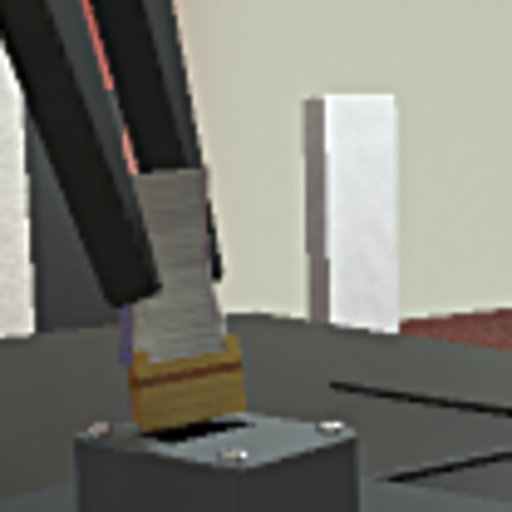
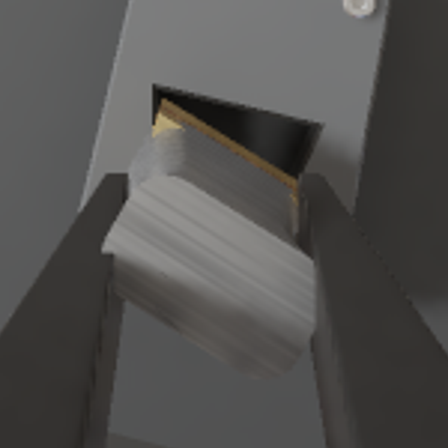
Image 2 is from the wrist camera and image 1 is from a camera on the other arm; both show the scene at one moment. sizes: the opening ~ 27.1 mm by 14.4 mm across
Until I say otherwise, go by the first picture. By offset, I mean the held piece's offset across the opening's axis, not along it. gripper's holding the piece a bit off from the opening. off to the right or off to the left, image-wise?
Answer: to the left

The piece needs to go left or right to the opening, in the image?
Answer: Right

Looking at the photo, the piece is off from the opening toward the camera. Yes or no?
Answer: No

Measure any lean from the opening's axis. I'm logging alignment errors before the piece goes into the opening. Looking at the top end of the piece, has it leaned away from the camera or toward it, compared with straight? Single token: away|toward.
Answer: away

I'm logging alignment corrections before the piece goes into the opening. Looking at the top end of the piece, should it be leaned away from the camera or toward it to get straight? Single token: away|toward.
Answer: toward

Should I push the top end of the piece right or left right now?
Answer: Right

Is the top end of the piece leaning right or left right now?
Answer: Left
